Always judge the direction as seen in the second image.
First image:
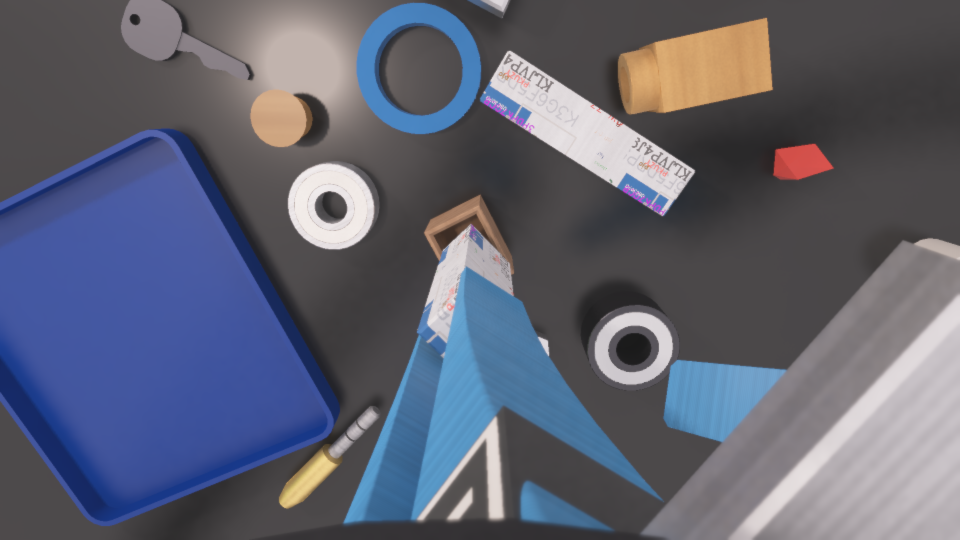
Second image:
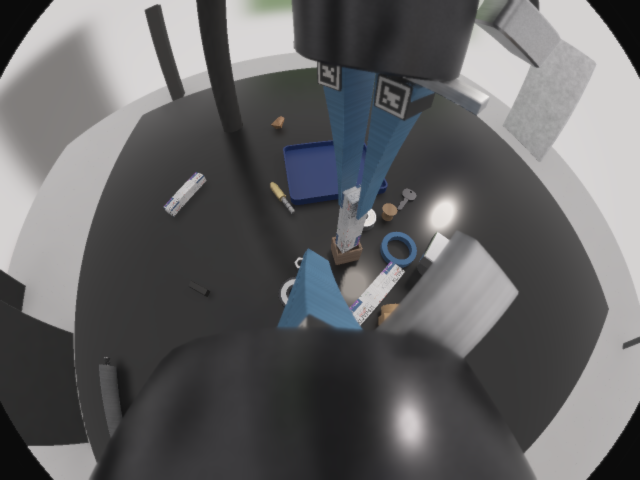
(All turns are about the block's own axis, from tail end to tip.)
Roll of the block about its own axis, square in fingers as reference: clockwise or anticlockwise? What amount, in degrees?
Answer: 12 degrees clockwise
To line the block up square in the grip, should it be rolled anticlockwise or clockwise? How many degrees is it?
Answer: 12 degrees anticlockwise
